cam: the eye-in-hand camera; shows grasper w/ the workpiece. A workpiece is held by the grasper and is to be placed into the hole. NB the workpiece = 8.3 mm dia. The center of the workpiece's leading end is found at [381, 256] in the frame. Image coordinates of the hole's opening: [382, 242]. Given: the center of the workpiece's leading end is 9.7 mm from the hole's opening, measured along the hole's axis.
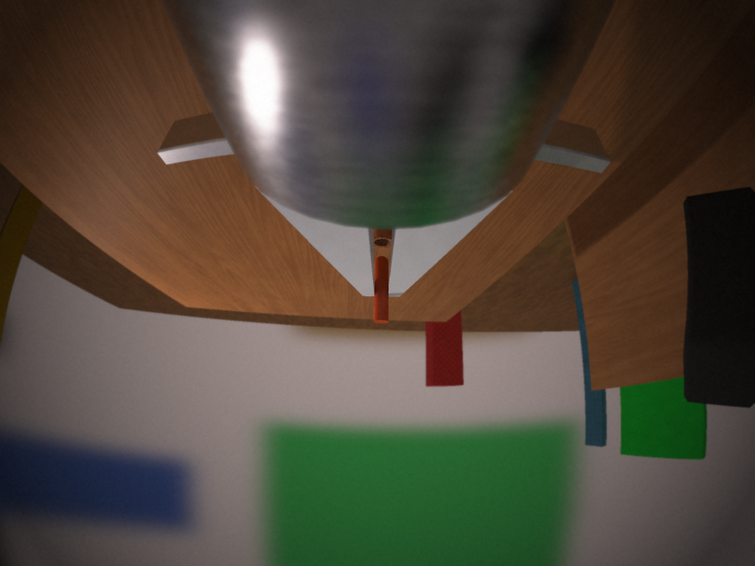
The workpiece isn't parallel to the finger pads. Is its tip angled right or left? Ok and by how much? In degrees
0 degrees
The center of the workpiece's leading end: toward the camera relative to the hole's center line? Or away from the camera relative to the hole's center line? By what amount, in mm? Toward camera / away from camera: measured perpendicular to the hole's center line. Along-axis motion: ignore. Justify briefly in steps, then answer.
Tip at [381, 256], hole at [382, 242]
Gap along the axis ≈ 9.7 mm
Pushed straight in, it lands at [382, 242]
Its miss has a component of 0.0 px away from the camera
Scale that way ≈ 0.74 px/mm
Offset = 0.0 / 0.74 = 0.0 mm
=> 0.0 mm
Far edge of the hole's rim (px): [382, 246]
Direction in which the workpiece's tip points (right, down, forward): [0.01, -0.94, 0.35]
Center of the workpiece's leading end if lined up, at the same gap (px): [381, 256]
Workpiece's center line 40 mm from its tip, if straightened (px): [380, 320]
